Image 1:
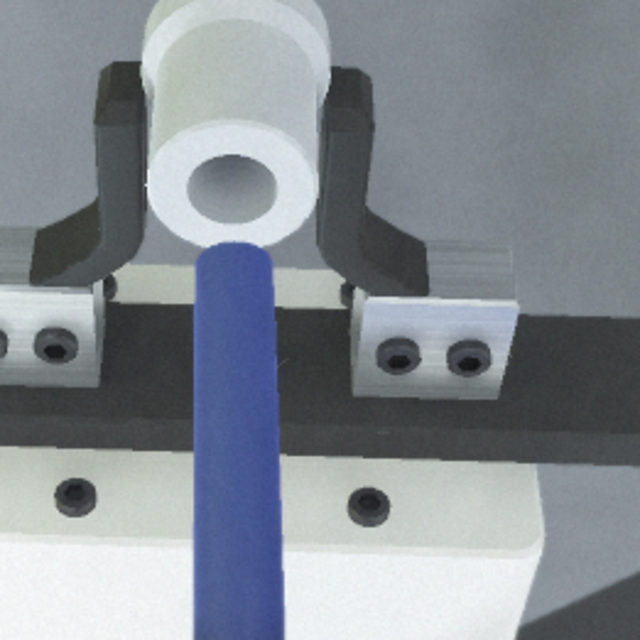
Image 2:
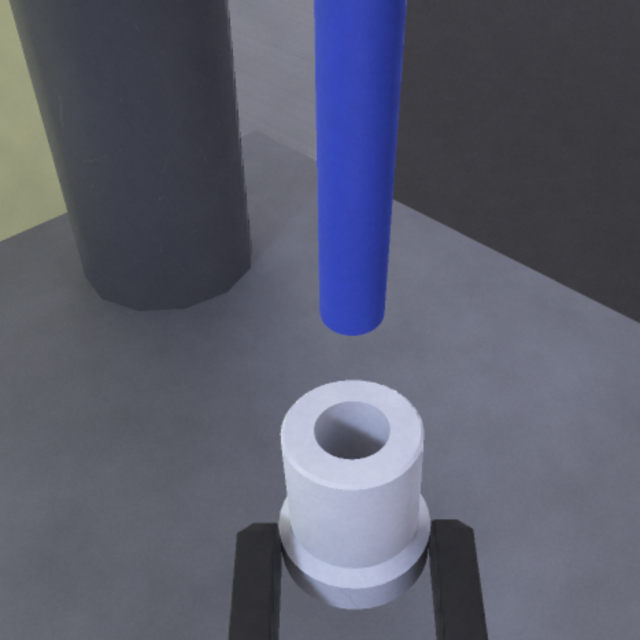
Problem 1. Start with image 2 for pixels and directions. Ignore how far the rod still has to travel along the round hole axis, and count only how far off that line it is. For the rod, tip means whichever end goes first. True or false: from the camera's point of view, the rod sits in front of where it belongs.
False

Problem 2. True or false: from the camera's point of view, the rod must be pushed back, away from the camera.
False

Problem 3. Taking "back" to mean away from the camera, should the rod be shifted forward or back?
forward

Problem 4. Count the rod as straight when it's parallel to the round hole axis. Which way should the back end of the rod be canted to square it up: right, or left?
It should be canted left.

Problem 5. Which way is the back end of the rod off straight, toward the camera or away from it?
Toward the camera, by 7°.

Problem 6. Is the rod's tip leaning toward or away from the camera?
It's leaning away from the camera.

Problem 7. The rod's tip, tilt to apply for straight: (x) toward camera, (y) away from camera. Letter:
x
